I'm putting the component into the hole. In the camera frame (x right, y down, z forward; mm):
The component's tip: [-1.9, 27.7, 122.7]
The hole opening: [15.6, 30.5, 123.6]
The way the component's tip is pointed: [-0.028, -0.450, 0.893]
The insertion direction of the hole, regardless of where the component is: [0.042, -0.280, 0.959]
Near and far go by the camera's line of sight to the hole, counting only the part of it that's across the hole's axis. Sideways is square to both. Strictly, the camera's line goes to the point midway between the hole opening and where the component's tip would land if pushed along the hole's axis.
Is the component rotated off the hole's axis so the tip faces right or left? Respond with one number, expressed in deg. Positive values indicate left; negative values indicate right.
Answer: 3.6
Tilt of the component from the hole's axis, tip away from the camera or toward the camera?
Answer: toward
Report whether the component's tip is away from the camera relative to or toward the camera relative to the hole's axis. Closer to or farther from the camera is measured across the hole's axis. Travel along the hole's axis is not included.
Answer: toward
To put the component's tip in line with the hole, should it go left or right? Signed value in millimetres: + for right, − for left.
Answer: 17.4
